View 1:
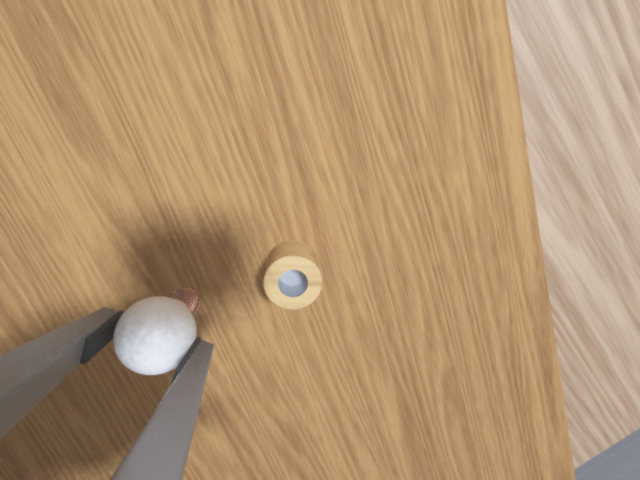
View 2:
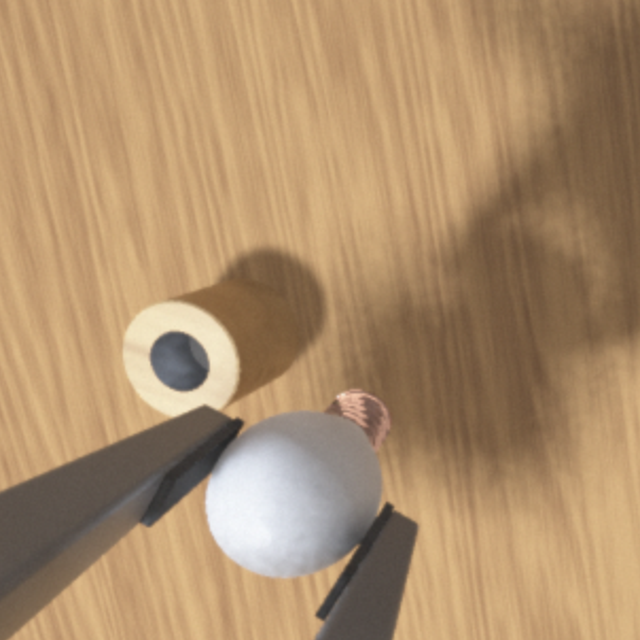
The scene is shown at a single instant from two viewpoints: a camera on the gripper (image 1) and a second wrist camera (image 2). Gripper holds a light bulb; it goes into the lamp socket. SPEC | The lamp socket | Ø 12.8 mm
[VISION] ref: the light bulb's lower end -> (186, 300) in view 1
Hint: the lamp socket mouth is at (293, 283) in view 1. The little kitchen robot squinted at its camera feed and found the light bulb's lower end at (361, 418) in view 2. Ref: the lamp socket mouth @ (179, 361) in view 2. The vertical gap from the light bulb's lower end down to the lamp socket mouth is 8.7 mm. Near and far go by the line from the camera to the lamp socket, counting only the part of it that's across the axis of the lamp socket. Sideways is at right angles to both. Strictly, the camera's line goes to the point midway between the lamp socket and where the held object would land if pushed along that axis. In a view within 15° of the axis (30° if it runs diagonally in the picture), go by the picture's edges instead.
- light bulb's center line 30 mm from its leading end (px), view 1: (152, 340)
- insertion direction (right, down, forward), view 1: [-0.09, -0.29, 0.95]
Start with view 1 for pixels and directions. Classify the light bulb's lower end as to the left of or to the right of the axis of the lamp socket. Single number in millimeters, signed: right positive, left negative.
-39.7
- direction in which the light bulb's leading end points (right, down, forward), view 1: [0.01, -0.25, 0.97]
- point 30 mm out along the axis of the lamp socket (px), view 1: (294, 318)
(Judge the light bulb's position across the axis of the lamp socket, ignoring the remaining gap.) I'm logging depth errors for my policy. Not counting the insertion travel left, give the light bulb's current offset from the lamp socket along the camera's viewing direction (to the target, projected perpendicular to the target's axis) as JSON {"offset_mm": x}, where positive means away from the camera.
{"offset_mm": 14.1}
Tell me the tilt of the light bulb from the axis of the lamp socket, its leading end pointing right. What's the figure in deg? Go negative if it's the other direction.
6
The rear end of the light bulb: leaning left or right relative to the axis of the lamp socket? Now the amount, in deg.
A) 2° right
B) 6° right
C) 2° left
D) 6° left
D
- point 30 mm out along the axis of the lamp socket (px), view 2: (53, 416)
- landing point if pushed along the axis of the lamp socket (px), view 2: (381, 402)
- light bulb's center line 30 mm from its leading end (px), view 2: (288, 503)
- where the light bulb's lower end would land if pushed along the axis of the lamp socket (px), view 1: (191, 291)
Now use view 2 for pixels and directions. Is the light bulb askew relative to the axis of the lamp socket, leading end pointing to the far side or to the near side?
far side
